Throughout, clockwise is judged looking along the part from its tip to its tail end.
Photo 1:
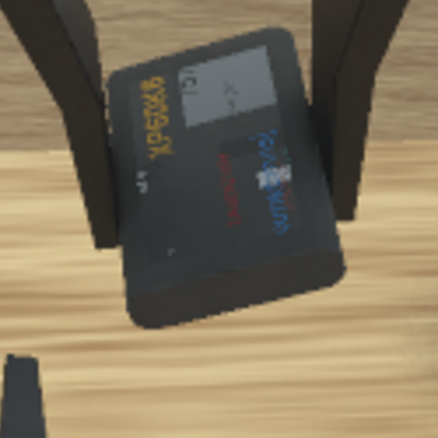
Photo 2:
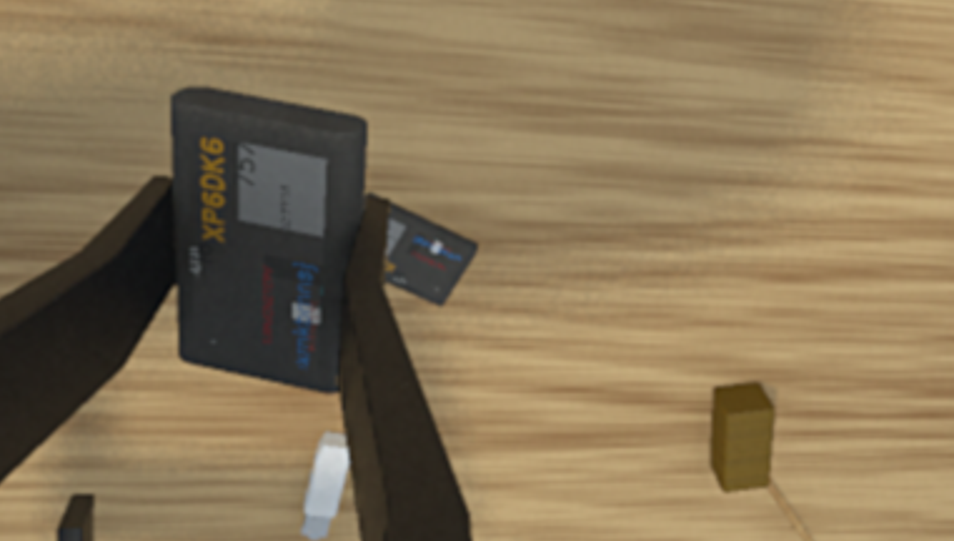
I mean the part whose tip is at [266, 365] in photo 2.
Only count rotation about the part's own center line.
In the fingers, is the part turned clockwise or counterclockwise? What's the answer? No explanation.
counterclockwise
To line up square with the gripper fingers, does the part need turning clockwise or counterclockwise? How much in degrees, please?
clockwise, 12°
